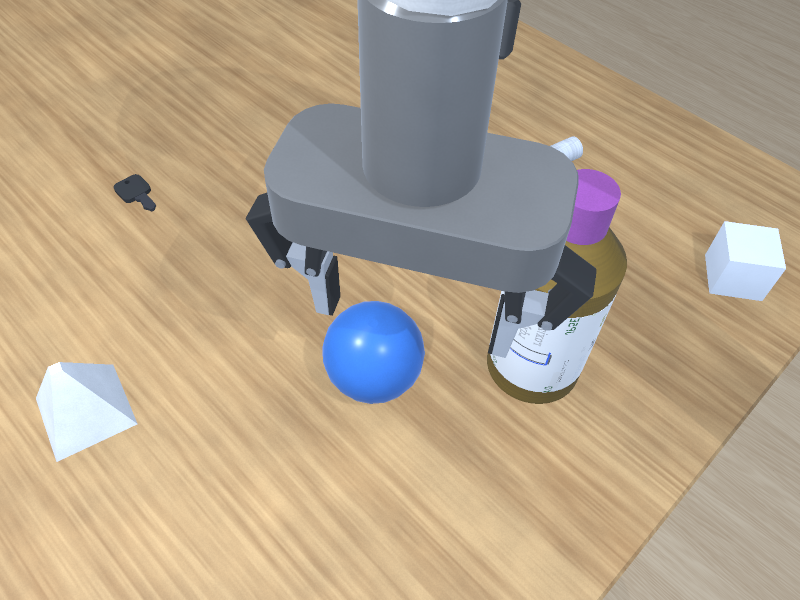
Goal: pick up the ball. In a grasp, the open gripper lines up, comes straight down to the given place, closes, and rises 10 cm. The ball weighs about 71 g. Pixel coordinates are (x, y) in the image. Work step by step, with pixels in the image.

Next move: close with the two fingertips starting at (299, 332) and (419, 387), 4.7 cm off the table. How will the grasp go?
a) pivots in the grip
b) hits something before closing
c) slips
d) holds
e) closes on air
Way in: clear.
The fingers overlap it by 1.2 cm from their tips.
They meet a corner or a slope.
That's too steep for friction to hold.
Answer: c
